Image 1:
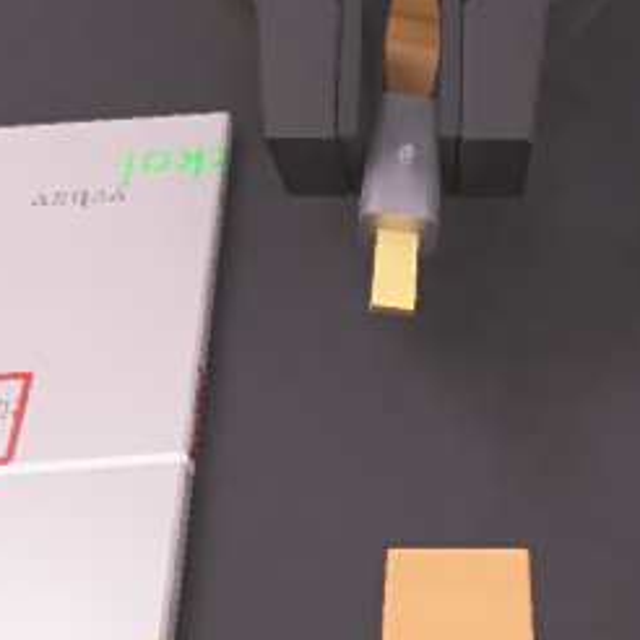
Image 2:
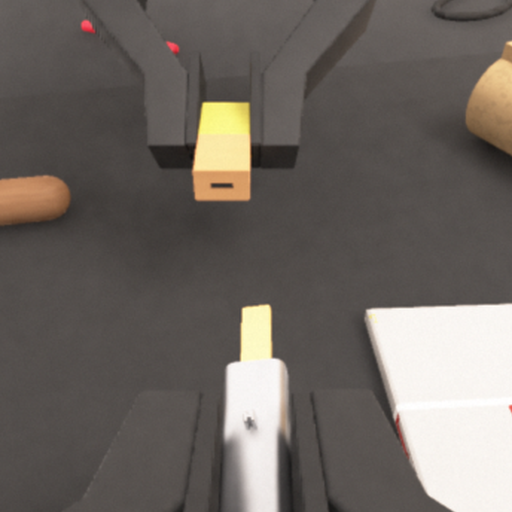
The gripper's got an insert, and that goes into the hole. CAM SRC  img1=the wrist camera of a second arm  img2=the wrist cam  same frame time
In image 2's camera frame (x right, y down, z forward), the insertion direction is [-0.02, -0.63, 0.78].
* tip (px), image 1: (392, 310)
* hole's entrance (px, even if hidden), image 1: (458, 573)
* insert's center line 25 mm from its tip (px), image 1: (403, 151)
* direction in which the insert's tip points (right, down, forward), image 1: [0.00, 0.73, -0.69]
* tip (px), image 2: (256, 308)
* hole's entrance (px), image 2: (221, 185)
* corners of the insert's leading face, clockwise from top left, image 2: (242, 308), (269, 304), (270, 309), (243, 312)
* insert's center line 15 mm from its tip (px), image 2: (256, 401)
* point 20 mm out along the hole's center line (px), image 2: (215, 264)
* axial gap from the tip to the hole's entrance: 28 mm
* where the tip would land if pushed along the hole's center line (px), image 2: (256, 188)
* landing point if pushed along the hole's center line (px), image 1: (372, 576)

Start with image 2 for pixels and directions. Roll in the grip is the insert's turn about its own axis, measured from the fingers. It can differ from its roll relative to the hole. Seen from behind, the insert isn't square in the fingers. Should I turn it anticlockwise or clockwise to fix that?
clockwise

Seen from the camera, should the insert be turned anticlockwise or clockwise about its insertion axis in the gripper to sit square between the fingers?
Clockwise

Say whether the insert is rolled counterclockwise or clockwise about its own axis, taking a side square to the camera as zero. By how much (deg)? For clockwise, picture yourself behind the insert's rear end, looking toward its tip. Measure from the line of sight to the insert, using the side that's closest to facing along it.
10.2° counterclockwise

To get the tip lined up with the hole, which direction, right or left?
left

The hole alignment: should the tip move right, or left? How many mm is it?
7 mm left
